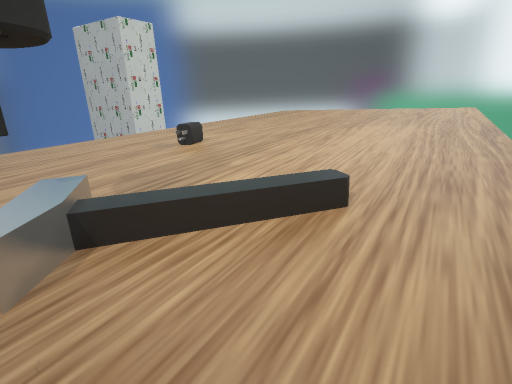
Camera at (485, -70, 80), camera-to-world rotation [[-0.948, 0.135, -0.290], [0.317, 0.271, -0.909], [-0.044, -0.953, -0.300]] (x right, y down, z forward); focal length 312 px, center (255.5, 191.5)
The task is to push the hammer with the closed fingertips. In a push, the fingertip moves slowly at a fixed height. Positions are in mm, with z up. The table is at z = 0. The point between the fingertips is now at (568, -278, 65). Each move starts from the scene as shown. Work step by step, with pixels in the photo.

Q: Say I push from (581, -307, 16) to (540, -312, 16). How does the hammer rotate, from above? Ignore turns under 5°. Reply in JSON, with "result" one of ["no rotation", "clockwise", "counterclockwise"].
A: Center of mass: (67, 217)
Path: (10, 206) to (80, 196)
Looking along the push, its line passes 40 mm left of the center of mass.
Pushing on the left turns it clockwise.
Answer: {"result": "clockwise"}

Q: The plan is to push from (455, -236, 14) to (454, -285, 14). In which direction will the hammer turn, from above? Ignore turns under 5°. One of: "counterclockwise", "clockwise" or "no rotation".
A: Center of mass: (67, 217)
Path: (219, 216) to (206, 192)
Looking along the push, its line passes 86 mm right of the center of mass.
Pushing on the right turns it counterclockwise.
Answer: counterclockwise

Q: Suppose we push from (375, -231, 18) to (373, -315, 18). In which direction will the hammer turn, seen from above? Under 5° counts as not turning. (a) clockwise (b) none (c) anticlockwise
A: Center of mass: (67, 217)
Path: (345, 194) to (291, 167)
Looking along the push, its line passes 167 mm right of the center of mass.
Pushing on the right turns it counterclockwise.
Answer: c

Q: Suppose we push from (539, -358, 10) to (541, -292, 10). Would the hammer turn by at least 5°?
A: Center of mass: (67, 217)
Path: (93, 187) to (75, 213)
Looking along the push, its line passes 1 mm right of the center of mass.
That leaves almost no lever to turn it.
Answer: No.

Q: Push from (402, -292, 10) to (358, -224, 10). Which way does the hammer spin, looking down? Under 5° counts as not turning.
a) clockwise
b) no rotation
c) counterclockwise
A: Center of mass: (67, 217)
Path: (271, 186) to (374, 204)
Looking along the push, its line passes 128 mm left of the center of mass.
Pushing on the left turns it clockwise.
Answer: a
